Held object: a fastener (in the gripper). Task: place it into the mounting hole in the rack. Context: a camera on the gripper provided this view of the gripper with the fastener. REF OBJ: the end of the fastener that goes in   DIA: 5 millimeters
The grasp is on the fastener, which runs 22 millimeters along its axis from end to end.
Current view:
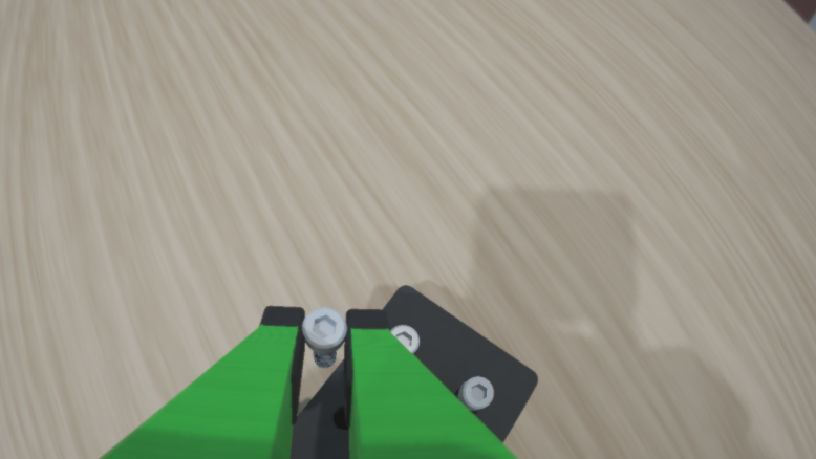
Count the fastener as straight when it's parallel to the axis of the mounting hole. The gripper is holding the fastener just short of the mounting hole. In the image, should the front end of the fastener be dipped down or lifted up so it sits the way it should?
up
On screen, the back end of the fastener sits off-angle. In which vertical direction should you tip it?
Down
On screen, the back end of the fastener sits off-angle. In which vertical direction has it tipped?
Up
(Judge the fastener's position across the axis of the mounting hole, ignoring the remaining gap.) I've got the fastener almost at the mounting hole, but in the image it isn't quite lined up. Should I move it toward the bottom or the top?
bottom
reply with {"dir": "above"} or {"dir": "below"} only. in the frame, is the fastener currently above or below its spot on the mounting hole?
{"dir": "above"}
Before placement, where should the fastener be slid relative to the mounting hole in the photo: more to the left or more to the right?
It should be slid more to the right.
